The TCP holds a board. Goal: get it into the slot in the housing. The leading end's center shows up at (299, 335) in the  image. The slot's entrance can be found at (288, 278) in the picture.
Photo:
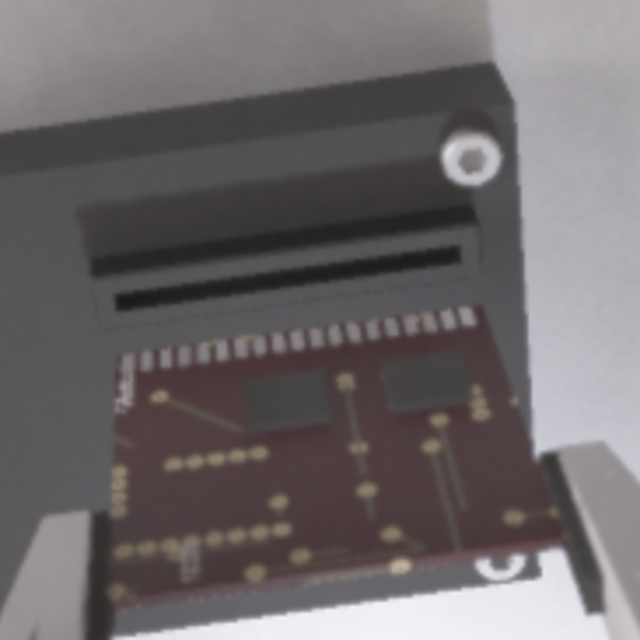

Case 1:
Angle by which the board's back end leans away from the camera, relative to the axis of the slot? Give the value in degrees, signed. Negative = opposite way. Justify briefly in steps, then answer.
Leading end at (299, 335)
30 mm back along its center line: (326, 505)
If it were straight, that would be at (326, 505)
The difference has a component of 0.0 px nearer to the camera
At about 8.82 px/mm, that's 0.0 / 8.82 = 0.0 mm
Its back end leans asin(0.0 / 30) = 0° that way
Answer: 0

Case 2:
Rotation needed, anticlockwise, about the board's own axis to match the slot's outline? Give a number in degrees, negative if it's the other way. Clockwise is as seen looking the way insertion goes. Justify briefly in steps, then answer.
Across its leading end, its midline runs from (118, 360) to (481, 310)
Matched to the slot, that would run from (118, 361) to (481, 309)
So it's rolled about 0°
Answer: 0

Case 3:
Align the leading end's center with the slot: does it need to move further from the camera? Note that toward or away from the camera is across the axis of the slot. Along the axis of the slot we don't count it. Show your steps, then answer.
Leading end at (299, 335), slot at (288, 278)
Gap along the axis ≈ 14.3 mm
Pushed straight in, it lands at (289, 270)
Its miss has a component of 7.6 px nearer to the camera
Scale that way ≈ 7.62 px/mm
Offset = 7.6 / 7.62 = 1.0 mm
Answer: Yes

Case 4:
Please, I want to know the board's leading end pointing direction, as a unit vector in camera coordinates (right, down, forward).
[-0.06, -0.49, 0.87]
